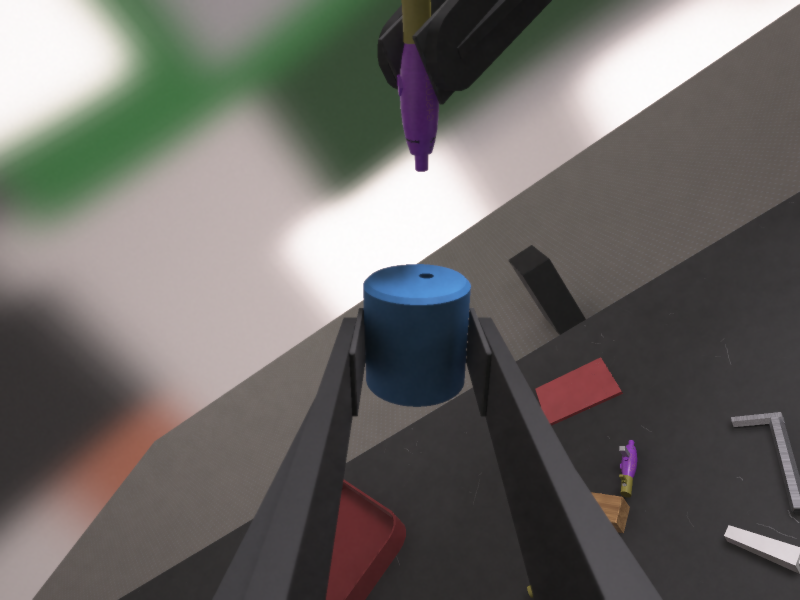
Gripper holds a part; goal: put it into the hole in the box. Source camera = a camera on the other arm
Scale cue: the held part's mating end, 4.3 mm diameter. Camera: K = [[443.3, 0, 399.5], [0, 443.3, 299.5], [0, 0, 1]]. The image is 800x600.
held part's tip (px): (421, 169)
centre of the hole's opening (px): (426, 275)
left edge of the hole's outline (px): (418, 275)
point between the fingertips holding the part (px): (410, 73)
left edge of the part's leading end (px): (415, 169)
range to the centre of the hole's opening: 14.4 cm
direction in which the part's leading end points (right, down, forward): [0.06, 0.78, 0.62]
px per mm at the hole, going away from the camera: 1.0
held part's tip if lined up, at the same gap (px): (428, 174)
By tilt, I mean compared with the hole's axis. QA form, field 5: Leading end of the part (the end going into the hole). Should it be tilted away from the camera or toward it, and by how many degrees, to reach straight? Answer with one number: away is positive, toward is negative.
-16°
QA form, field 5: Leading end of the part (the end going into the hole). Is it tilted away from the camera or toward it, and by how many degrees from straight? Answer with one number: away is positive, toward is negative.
16°
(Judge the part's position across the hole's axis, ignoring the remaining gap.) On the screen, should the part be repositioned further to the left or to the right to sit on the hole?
It should be repositioned further to the right.
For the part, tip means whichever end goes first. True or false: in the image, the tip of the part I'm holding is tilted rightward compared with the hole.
True
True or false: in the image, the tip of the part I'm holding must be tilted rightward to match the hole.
False
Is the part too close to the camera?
No.
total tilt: 16°
